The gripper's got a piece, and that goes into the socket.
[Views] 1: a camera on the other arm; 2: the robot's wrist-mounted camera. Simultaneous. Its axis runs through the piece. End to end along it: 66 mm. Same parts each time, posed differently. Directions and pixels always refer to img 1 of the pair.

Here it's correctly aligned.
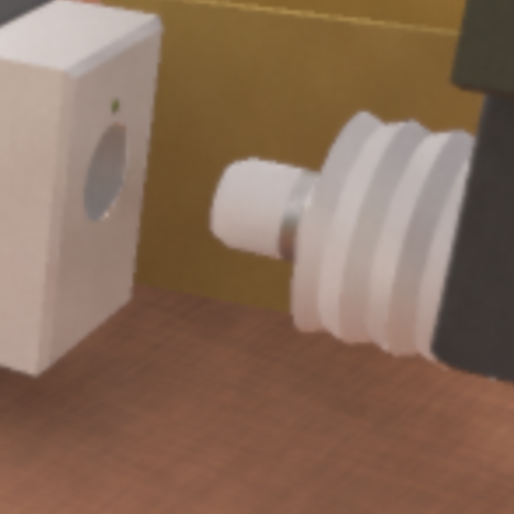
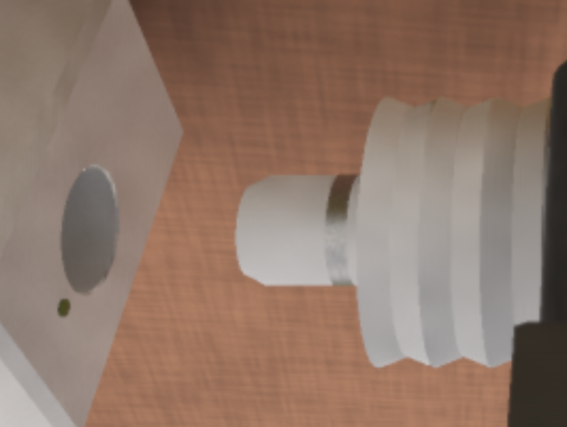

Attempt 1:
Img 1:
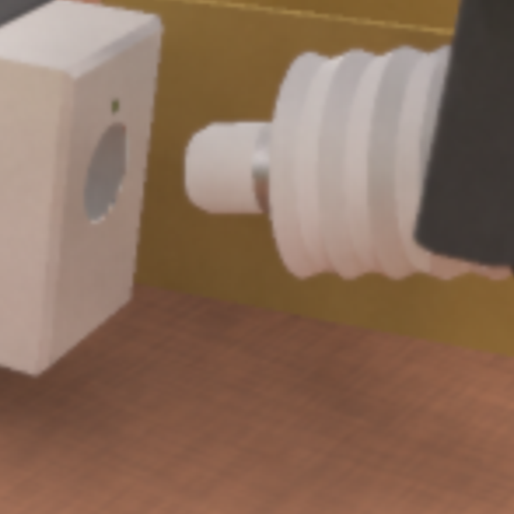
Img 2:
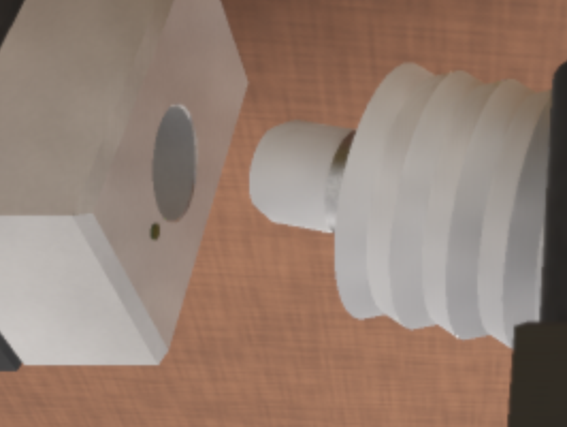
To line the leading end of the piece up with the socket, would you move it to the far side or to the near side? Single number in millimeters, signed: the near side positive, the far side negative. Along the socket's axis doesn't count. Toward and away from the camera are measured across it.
1
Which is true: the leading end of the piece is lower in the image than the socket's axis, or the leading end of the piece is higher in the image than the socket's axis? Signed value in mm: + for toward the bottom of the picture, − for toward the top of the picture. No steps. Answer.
-3
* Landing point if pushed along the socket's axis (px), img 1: (116, 151)

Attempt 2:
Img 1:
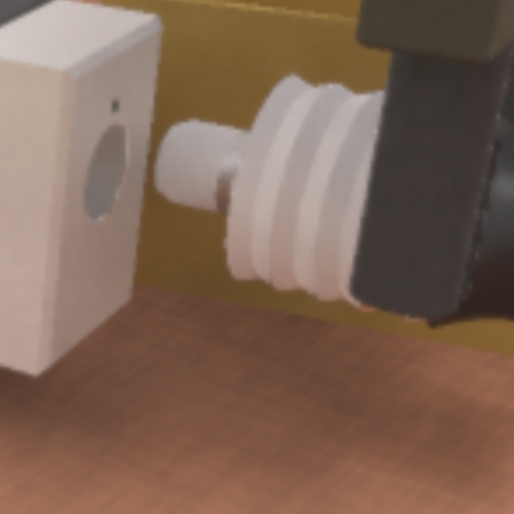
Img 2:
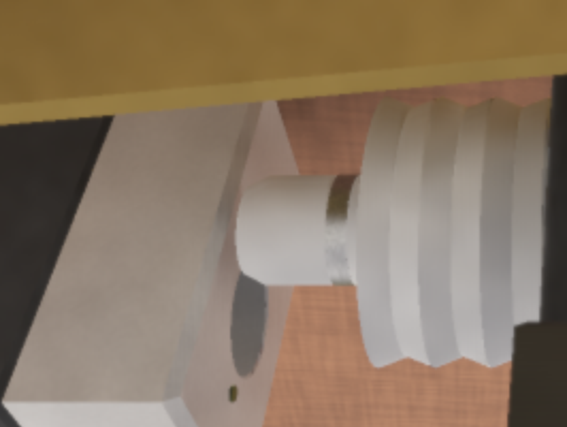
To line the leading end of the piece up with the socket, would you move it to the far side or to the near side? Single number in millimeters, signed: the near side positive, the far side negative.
16
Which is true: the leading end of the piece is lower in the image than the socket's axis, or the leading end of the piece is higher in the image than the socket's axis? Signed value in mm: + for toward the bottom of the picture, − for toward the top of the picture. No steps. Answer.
-4
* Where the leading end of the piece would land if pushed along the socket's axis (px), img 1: (150, 154)

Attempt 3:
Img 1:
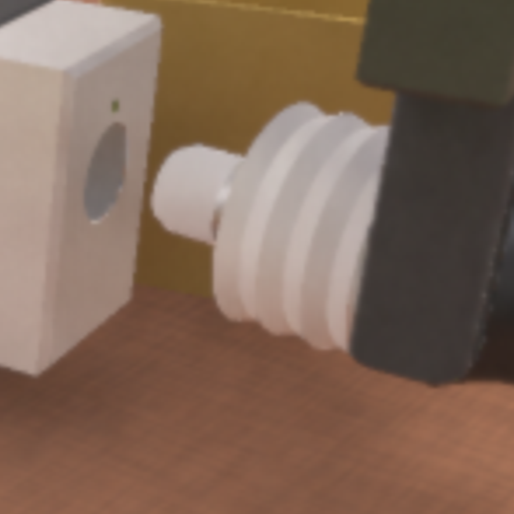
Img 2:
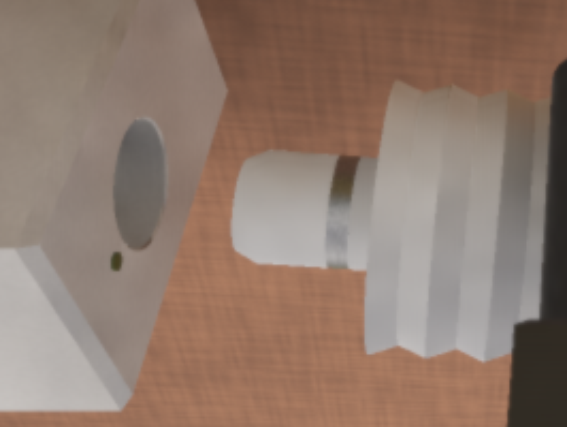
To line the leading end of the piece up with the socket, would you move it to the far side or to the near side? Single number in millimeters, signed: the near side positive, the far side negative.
-3
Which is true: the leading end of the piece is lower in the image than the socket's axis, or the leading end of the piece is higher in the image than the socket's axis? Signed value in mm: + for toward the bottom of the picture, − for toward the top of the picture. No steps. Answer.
0
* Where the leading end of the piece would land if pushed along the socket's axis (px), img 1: (101, 169)
